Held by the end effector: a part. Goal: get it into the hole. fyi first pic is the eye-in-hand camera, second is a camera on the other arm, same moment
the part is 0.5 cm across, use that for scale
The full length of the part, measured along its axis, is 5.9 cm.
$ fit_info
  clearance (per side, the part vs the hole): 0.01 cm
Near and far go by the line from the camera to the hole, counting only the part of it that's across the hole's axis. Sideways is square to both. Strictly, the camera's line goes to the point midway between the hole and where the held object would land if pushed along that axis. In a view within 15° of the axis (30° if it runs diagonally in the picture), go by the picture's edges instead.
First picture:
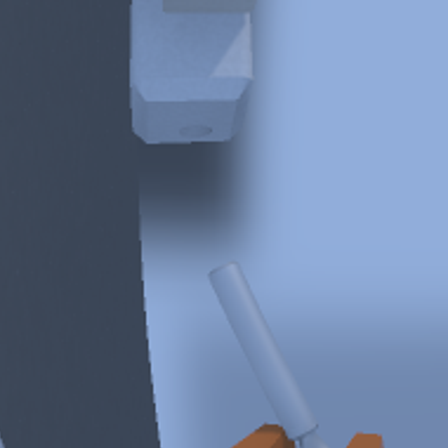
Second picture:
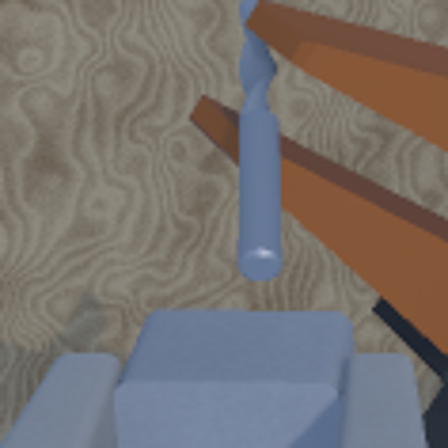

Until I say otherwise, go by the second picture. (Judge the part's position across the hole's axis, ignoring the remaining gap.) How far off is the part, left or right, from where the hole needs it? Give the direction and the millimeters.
1.0 mm right
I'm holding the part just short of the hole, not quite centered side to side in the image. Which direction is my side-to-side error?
Rightward.
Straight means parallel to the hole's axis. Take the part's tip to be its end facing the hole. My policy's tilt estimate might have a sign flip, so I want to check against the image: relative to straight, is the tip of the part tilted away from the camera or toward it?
The tip is tilted away from the camera.
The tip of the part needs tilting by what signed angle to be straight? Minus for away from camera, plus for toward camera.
+17.0°
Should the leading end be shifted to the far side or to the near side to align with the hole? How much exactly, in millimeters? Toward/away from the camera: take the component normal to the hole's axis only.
Far side, 2.7 mm
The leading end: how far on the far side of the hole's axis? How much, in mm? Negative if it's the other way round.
-2.7
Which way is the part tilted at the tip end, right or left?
Right
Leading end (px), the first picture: [221, 266]
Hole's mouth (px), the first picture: [195, 131]
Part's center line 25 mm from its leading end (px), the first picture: [300, 425]
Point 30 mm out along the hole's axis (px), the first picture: [213, 332]
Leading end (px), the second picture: [260, 268]
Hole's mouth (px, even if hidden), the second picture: [218, 370]
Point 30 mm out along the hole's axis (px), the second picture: [255, 255]
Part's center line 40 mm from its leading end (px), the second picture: [258, 57]
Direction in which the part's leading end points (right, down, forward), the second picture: [0.08, 0.71, -0.70]
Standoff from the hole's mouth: 21.1 mm
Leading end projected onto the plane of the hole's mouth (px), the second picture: [234, 351]
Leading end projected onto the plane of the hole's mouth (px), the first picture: [210, 126]
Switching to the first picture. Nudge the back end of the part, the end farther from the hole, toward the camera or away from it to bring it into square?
Toward the camera
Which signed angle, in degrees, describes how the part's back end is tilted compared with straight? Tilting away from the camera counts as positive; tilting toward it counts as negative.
+7.7°
